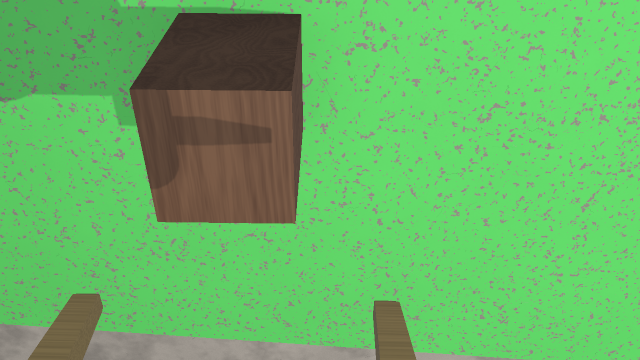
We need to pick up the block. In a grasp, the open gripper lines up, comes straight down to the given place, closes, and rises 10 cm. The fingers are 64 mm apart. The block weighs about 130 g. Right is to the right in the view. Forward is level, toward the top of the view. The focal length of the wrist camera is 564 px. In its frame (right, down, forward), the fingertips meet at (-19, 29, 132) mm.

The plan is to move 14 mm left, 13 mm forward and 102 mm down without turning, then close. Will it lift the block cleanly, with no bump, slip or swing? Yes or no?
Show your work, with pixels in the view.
Open fingertips: (146, 65) and (319, 69)
Their height above the table: 45 mm
Way in: clear.
The fingers overlap it by 28 mm from their tips.
Width at the pads: 52 mm
Once gripped, the pads press on it head-on.
Weight: about 130 g
Center of mass: (233, 111), 23 mm horizontally from the middle of where it's gripped
The pads can hold that.
Answer: Yes

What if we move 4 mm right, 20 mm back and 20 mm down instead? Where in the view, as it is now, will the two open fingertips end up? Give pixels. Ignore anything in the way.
(154, 297) and (380, 302)

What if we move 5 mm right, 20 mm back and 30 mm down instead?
(166, 272) and (380, 277)

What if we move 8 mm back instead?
(108, 321) and (371, 328)

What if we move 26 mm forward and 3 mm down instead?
(78, 206) and (379, 213)

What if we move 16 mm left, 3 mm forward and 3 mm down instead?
(36, 281) and (307, 287)

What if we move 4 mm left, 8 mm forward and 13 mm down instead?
(94, 237) and (354, 243)
